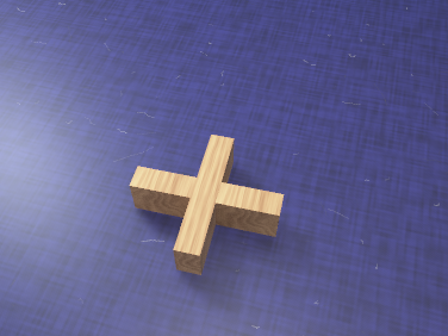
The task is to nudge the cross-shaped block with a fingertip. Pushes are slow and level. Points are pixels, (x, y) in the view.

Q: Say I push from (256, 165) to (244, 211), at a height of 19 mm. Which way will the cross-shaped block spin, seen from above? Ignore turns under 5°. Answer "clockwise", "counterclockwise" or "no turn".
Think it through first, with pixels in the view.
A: In the view, it goes mostly down.
The center of mass is at (206, 201). Projected to the push's height, it's at (206, 194).
The push's line passes right of the center of mass.
Pushing down, right of the center of mass, turns it clockwise.
Answer: clockwise
